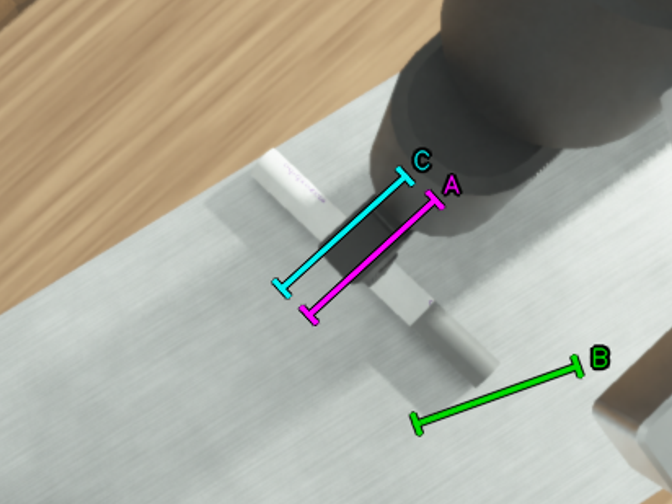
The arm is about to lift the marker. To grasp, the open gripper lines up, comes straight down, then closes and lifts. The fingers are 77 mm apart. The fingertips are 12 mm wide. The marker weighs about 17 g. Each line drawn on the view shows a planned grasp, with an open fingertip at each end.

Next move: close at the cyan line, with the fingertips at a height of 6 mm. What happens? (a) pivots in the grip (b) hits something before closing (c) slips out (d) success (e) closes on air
d
